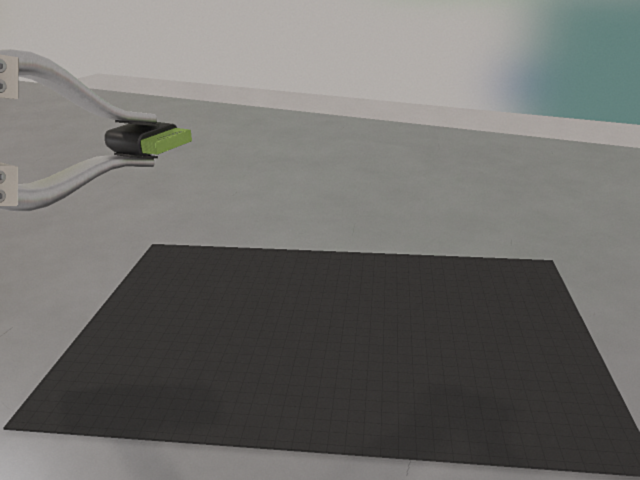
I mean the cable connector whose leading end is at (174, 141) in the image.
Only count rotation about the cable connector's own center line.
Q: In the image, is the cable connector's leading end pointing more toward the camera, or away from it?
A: Toward

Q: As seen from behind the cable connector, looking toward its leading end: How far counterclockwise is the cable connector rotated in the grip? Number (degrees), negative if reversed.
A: -17
